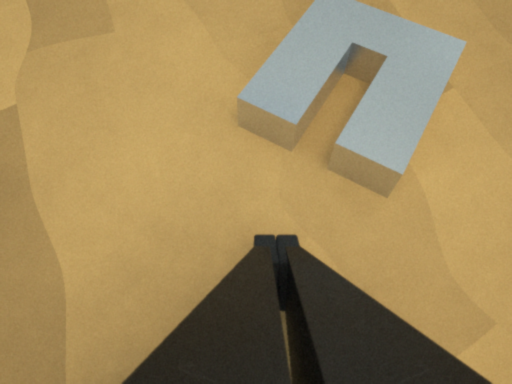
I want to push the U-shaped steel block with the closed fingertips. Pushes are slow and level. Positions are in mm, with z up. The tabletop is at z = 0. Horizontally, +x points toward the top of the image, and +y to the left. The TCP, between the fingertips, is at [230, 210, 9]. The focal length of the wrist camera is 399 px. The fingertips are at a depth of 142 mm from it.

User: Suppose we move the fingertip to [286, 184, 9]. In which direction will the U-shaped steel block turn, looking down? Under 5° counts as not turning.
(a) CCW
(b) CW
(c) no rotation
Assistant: c
